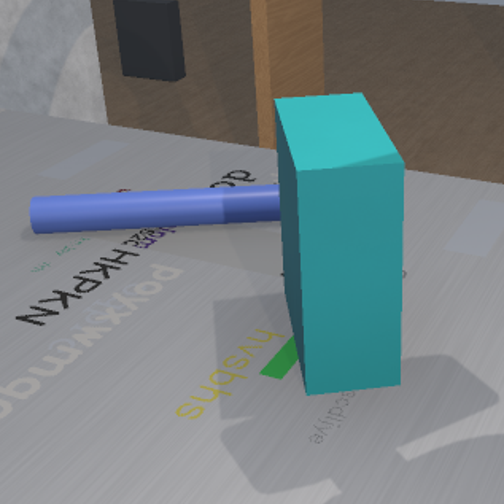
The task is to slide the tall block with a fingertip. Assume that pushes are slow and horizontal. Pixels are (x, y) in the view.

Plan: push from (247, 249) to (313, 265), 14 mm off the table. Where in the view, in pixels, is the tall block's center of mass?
(335, 237)

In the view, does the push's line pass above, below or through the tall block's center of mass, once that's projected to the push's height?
Above it

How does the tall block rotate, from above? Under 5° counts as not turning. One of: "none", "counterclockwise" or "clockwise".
clockwise
